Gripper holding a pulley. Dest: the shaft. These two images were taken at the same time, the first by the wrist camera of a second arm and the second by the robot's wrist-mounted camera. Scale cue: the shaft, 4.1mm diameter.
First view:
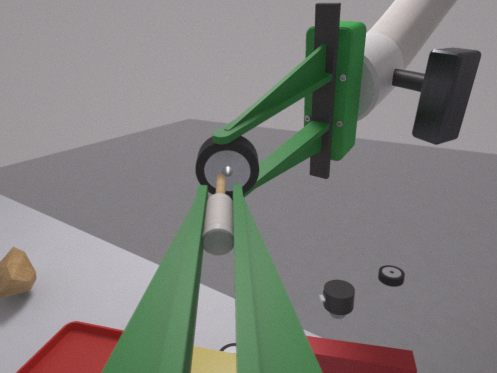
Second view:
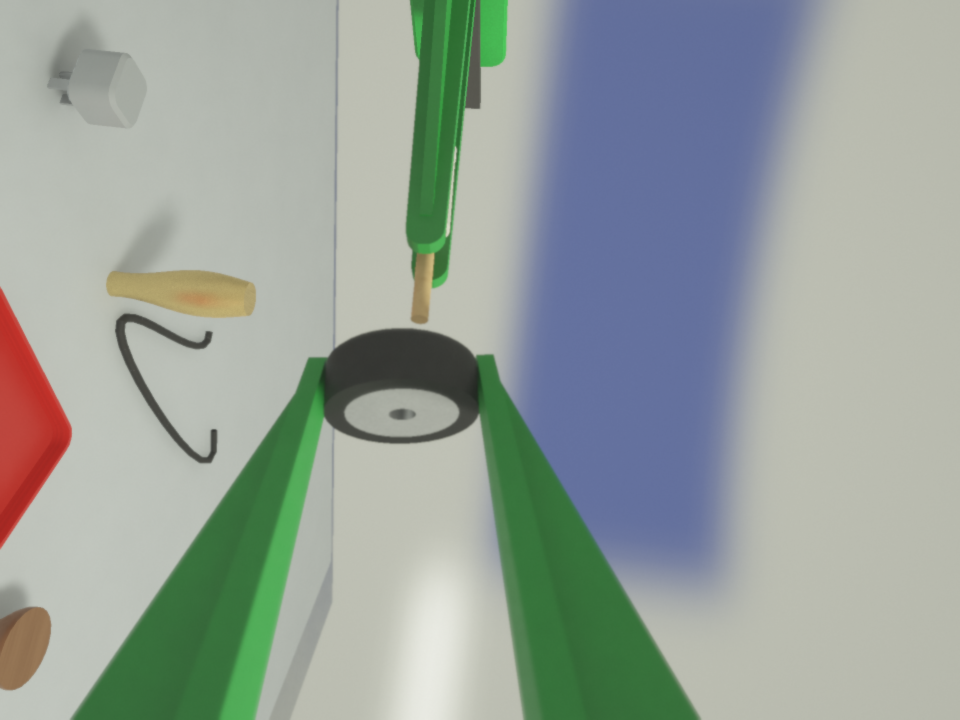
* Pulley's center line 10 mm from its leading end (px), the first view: [227, 162]
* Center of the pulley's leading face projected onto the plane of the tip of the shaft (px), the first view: [227, 182]
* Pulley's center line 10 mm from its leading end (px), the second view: [402, 406]

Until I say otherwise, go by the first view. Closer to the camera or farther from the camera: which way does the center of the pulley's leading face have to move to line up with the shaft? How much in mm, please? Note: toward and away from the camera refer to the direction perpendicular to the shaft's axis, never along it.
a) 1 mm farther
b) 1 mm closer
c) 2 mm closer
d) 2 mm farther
c

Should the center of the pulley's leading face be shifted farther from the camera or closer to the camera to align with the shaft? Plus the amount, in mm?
Closer, 2 mm
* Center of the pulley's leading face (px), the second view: [402, 364]
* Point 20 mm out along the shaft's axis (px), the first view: [221, 162]

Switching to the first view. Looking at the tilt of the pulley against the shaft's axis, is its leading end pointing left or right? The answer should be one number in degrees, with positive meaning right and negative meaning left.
-1

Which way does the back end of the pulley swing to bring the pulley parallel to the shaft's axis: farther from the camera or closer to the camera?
Farther

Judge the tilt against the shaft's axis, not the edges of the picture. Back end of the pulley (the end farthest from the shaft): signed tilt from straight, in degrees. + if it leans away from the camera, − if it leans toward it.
-5°
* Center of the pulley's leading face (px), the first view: [227, 171]
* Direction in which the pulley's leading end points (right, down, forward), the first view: [0.03, 0.51, -0.86]
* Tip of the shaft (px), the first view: [221, 178]
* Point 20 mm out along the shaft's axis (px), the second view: [412, 399]
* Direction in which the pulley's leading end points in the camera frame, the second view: [-0.05, -0.87, 0.48]
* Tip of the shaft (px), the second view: [419, 319]
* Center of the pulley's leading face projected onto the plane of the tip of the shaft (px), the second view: [407, 312]

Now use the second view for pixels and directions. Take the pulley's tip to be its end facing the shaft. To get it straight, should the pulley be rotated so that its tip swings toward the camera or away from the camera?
Toward the camera

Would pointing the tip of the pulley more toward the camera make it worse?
No
